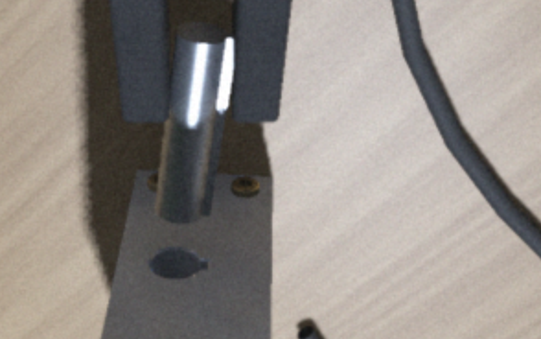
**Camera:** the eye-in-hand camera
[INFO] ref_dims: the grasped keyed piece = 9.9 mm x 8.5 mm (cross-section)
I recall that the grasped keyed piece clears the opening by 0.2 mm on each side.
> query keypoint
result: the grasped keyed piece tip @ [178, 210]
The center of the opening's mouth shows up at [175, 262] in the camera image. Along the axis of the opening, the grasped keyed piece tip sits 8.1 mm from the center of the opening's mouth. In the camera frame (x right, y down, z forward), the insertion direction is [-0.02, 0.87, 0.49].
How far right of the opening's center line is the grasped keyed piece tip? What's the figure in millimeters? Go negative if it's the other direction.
0.5
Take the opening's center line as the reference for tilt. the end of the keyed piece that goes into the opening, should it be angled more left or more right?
right
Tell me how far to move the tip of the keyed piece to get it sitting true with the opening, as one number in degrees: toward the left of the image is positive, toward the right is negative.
-6°
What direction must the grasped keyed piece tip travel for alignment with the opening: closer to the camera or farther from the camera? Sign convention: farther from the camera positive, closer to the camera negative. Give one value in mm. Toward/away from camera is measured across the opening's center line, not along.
-4.6
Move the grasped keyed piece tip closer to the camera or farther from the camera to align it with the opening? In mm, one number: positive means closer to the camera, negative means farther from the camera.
4.6
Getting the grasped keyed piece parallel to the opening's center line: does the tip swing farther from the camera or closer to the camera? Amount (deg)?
0 deg
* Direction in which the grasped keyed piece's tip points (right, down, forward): [-0.12, 0.86, 0.49]
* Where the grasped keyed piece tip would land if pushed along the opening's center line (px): [178, 247]
